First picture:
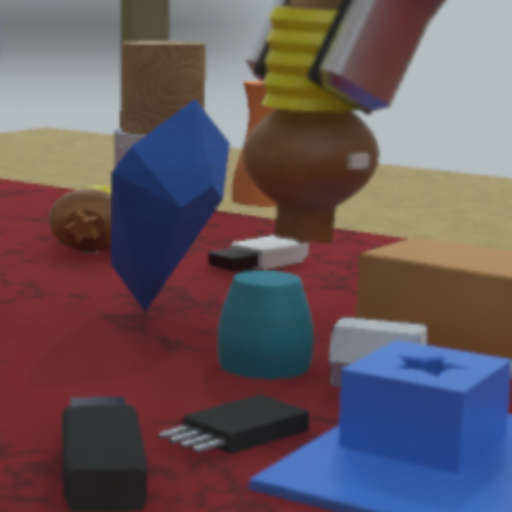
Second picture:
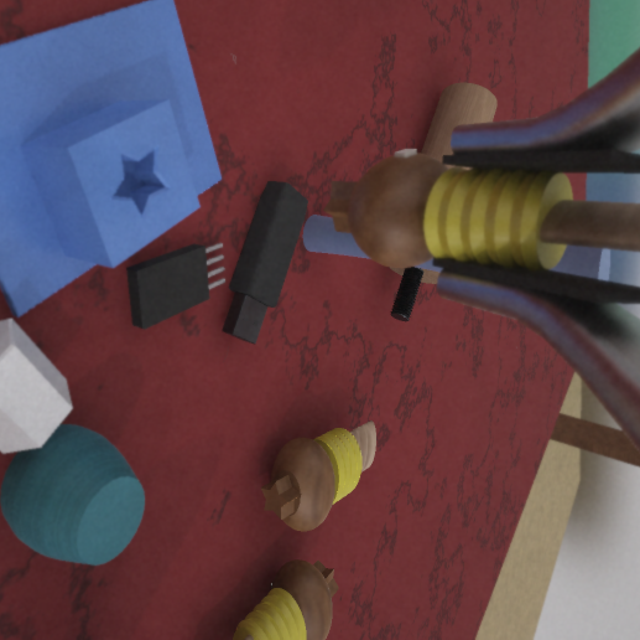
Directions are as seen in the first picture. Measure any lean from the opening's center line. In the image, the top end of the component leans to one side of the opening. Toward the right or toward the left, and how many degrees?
Toward the right, 3.1°
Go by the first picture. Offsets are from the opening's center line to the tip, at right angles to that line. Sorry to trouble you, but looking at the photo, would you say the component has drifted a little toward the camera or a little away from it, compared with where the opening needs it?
toward
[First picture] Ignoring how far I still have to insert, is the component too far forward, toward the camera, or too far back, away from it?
It's too far forward.
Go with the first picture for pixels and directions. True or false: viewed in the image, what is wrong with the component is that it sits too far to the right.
False
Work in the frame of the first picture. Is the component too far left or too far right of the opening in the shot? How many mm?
Left, 25 mm
